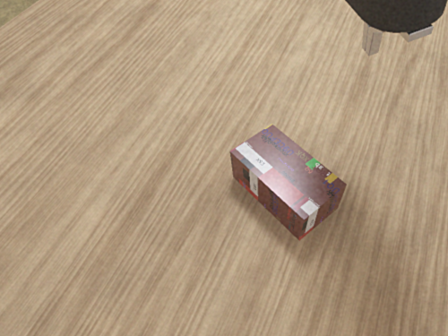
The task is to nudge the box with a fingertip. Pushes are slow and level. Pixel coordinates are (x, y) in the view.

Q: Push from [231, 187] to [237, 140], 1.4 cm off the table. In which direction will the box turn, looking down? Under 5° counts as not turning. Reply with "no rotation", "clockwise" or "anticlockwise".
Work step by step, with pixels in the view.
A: In the view, it goes mostly up.
The center of mass is at [285, 180]. Projected to the push's height, it's at [284, 184].
The push's line passes left of the center of mass.
Pushing up, left of the center of mass, turns it clockwise.
Answer: clockwise
